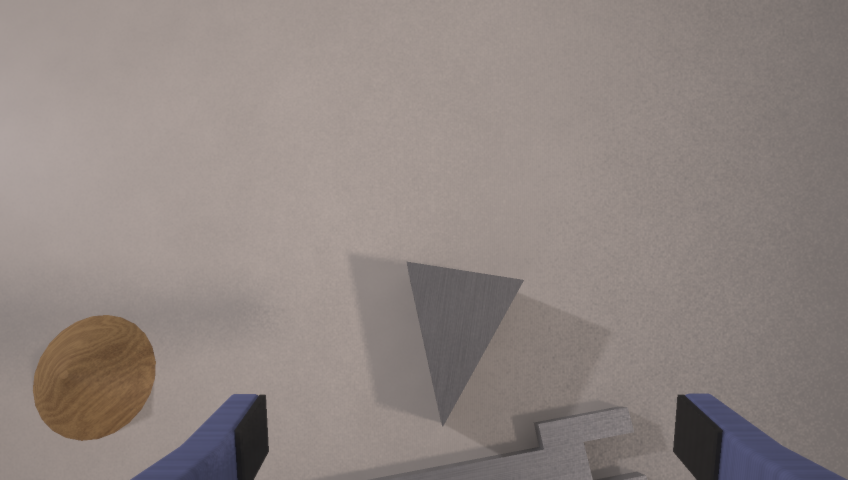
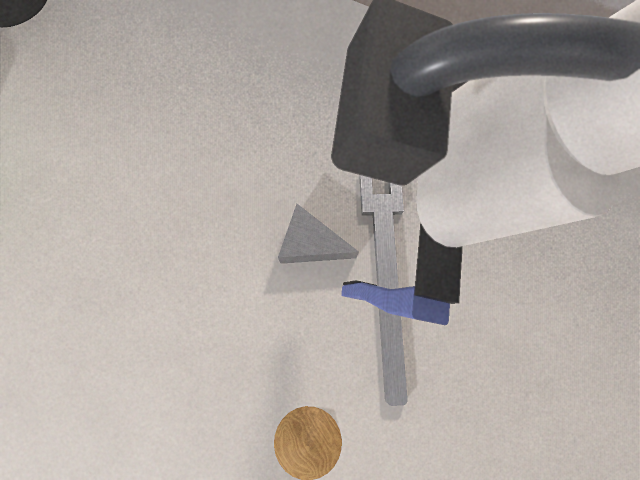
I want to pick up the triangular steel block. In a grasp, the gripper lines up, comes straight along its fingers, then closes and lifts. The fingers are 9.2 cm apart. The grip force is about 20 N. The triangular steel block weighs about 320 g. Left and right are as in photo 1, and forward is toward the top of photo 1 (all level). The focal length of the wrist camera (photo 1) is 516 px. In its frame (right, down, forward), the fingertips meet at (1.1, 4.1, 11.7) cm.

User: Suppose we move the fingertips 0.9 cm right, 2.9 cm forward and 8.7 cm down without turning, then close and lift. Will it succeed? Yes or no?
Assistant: No

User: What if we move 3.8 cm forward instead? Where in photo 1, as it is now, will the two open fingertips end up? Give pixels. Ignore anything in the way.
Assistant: (280, 260) and (653, 260)

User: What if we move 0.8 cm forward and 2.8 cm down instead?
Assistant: (299, 387) and (625, 387)

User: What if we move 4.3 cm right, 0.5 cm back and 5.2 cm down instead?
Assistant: (448, 428) and (736, 428)
